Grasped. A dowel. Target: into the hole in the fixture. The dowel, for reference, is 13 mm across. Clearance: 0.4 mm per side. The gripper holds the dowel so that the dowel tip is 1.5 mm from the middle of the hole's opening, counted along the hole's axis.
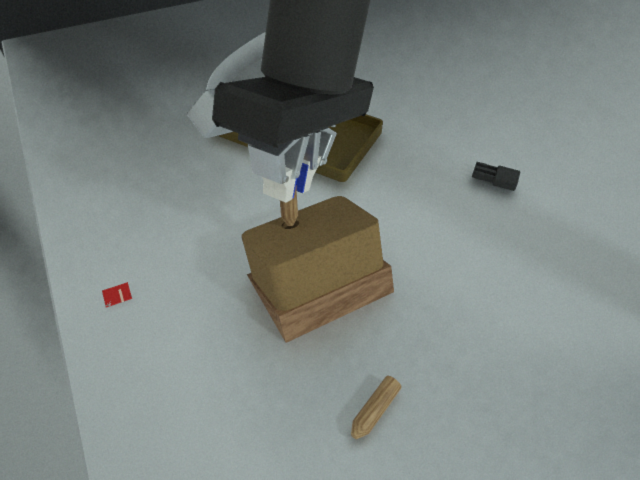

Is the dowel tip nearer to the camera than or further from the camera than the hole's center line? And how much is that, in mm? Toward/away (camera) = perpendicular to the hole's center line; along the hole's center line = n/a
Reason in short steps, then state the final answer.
Tip at x=290, y=225, hole at x=290, y=224
Gap along the axis ≈ 1.5 mm
Pushed straight in, it lands at x=290, y=226
Its miss has a component of 2.5 px nearer to the camera
Scale that way ≈ 0.63 px/mm
Offset = 2.5 / 0.63 = 4.0 mm
=> nearer, 4.0 mm
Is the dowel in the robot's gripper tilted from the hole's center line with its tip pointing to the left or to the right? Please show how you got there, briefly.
Tip at x=290, y=225
10 mm back along its center line: x=289, y=212
If it were straight, that would be at x=287, y=213
The difference has a component of 1.8 px to the right
At about 1.34 px/mm, that's 1.8 / 1.34 = 1.3 mm
Its back end leans asin(1.3 / 10) = 7° that way, so its tip points to the left
=> left
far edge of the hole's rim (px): x=289, y=220
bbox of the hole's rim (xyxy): [281, 219, 299, 229]
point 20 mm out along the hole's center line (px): x=285, y=201
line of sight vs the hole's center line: 62°
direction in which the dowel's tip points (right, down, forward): [0.05, 0.93, 0.36]
